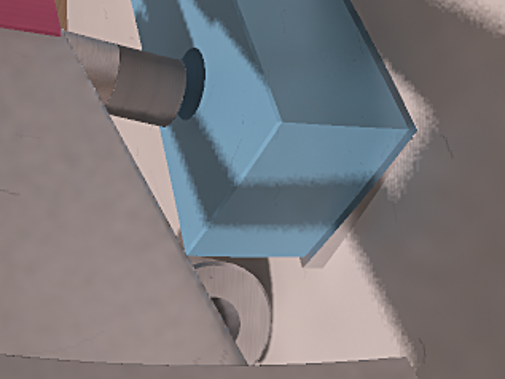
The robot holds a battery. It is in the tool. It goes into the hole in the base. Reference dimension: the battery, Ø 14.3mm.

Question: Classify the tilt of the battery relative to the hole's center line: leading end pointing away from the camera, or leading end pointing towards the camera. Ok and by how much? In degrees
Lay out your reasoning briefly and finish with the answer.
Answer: If it were straight, the battery would be seen about 67° from end-on
It's seen about 70° from end-on
Its tail end leans 70 - 67 = 3° away from the camera, so its leading end points towards the camera
So: towards, 3 deg
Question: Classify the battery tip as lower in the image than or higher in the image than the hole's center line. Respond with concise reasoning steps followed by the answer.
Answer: Leading end at [173, 94], hole at [189, 83]
Gap along the axis ≈ 4.0 mm
Pushed straight in, it lands at [190, 95]
Its miss has a component of 11.8 px down in the image
Scale that way ≈ 4.78 px/mm
Offset = 11.8 / 4.78 = 2.5 mm
So: lower
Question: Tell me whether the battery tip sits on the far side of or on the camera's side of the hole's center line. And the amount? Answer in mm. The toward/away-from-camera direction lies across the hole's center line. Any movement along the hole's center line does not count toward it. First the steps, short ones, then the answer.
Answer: Leading end at [173, 94], hole at [189, 83]
Gap along the axis ≈ 4.0 mm
Pushed straight in, it lands at [190, 95]
Its miss has a component of 3.1 px towards the camera
Scale that way ≈ 1.93 px/mm
Offset = 3.1 / 1.93 = 1.6 mm
So: camera's side, 1.6 mm
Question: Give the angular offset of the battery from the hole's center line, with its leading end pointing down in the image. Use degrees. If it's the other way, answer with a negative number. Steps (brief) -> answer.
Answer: Leading end at [173, 94]
10 mm back along its center line: [128, 83]
If it were straight, that would be at [127, 88]
The difference has a component of 5.4 px up in the image
At about 4.91 px/mm, that's 5.4 / 4.91 = 1.1 mm
Its tail end leans asin(1.1 / 10) = 6° that way, so its leading end points down in the image
So: 6
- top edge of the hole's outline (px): [194, 47]
